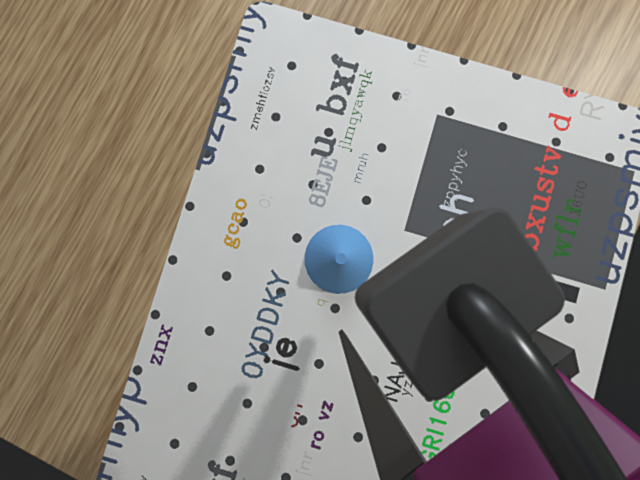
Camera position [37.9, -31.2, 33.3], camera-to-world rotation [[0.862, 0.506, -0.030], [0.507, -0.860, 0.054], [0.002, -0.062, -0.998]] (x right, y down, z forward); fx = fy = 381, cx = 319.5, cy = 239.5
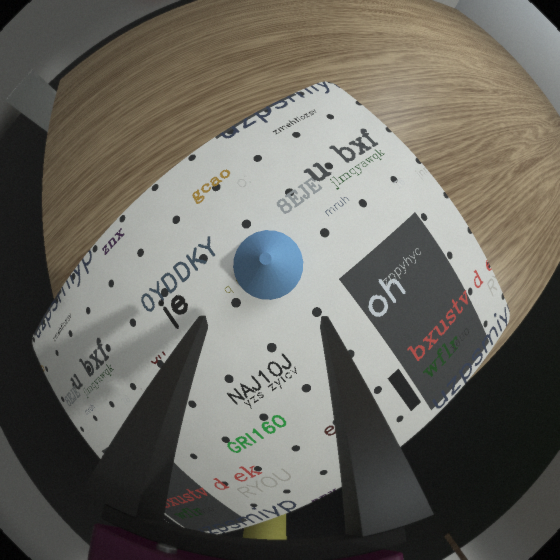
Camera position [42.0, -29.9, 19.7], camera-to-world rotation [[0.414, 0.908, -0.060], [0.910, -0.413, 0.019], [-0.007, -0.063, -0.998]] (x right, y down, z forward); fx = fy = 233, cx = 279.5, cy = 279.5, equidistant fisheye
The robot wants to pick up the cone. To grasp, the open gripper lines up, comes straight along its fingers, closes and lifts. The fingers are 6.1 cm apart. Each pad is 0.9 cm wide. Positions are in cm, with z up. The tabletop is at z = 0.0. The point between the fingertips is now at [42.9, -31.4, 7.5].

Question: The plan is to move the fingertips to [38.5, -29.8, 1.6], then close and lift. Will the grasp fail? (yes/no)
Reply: yes

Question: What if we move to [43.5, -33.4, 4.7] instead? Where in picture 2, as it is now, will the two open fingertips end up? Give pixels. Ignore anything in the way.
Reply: [199, 336] and [290, 338]

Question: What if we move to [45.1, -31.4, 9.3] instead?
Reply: [215, 367] and [345, 367]

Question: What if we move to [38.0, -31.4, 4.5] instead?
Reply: [194, 251] and [282, 249]

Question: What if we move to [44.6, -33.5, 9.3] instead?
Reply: [177, 371] and [301, 377]

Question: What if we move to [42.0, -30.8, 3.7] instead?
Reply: [226, 299] and [314, 299]

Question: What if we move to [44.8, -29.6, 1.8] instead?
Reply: [261, 325] and [339, 324]

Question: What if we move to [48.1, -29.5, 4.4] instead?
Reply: [280, 374] and [366, 369]

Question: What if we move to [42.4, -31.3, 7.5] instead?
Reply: [205, 310] and [319, 311]
